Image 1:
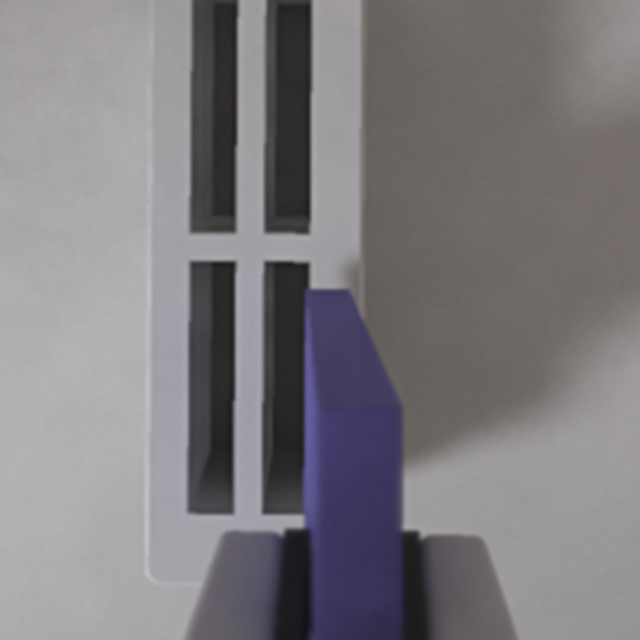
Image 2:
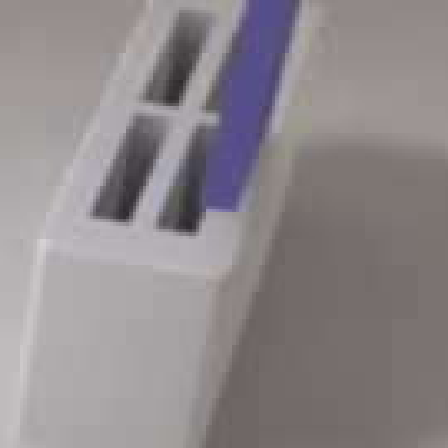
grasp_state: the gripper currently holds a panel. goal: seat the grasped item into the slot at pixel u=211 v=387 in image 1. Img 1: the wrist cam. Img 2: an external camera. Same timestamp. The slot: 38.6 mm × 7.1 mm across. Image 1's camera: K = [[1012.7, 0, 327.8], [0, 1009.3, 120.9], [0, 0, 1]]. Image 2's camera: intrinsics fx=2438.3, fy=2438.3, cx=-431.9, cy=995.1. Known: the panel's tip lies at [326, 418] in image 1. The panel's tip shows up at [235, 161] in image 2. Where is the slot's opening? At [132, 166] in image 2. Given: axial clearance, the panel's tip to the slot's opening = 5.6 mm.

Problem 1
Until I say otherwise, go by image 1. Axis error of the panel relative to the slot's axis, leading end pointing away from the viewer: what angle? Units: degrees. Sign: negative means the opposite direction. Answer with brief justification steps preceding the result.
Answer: If it were straight, the panel would be seen about 16° from end-on
It's seen about 14° from end-on
Its back end leans 16 - 14 = 2° toward the viewer, so its leading end points away from the viewer
Answer: 2
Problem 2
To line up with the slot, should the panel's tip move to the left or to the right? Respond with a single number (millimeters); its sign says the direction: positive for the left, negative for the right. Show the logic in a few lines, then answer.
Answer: Leading end at [326, 418], slot at [211, 387]
Gap along the axis ≈ 5.6 mm
Pushed straight in, it lands at [326, 407]
Its miss has a component of 116.5 px to the right
Scale that way ≈ 6.6 px/mm
Offset = 116.5 / 6.6 = 17.7 mm
Answer: 17.7
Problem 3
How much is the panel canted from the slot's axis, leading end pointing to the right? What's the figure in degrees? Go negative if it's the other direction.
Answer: -1
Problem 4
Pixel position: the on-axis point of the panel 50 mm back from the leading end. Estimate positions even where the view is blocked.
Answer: [342, 544]
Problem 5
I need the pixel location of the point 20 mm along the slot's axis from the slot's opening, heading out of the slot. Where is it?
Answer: [193, 426]
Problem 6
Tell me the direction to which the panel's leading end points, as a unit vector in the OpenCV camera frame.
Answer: [-0.03, 0.05, 1.00]
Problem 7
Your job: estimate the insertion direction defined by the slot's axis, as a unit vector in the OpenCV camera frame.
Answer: [0.00, 0.00, 1.00]
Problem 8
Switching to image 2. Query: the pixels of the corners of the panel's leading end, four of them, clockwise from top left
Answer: [235, 111], [271, 118], [235, 214], [197, 206]
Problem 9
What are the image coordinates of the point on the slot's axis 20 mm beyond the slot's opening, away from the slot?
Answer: [151, 56]
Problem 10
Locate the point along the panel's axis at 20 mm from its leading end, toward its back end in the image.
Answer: [263, 46]
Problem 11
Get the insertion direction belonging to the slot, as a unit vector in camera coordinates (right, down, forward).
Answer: [0.01, 0.68, 0.74]
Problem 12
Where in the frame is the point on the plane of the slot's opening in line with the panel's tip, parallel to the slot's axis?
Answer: [229, 191]
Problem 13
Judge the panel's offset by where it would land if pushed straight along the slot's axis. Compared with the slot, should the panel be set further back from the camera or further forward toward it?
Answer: Further back
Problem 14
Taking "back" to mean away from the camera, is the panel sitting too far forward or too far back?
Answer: too far forward
